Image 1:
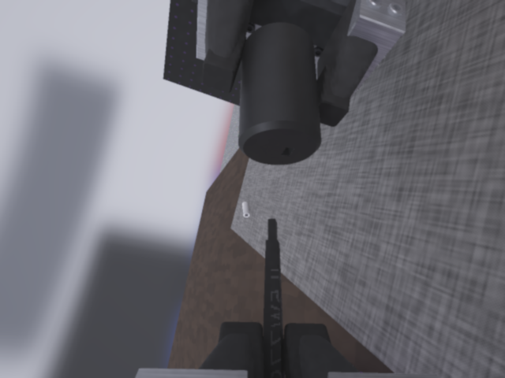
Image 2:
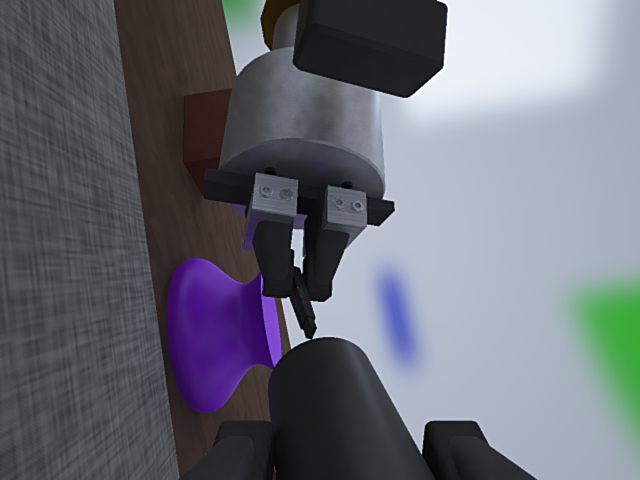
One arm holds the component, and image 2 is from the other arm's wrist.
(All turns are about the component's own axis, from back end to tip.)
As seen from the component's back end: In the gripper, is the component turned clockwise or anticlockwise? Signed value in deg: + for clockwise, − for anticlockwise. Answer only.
-12
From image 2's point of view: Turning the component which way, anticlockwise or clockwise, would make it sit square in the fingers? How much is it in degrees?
12 degrees anticlockwise
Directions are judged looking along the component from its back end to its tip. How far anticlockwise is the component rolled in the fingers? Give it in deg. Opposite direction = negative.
12
